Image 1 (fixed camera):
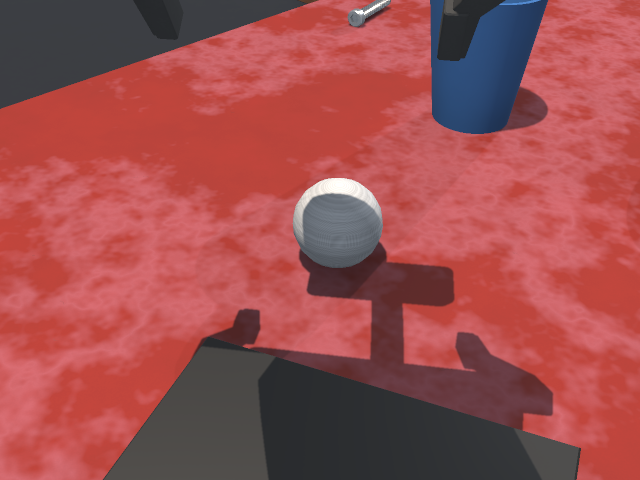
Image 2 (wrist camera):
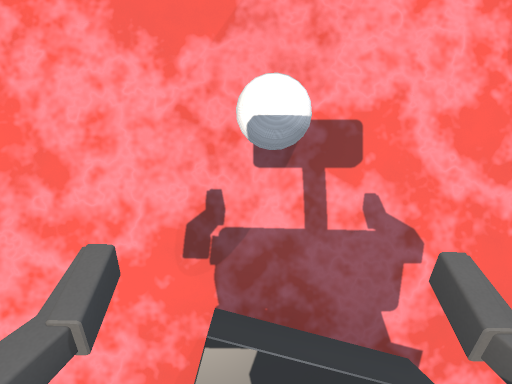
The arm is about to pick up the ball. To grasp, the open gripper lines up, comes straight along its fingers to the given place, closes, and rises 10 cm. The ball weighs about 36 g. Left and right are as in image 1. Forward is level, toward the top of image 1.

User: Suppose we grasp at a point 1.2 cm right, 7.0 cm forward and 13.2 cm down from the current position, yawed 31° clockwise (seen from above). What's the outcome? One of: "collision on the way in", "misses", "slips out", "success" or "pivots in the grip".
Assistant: success
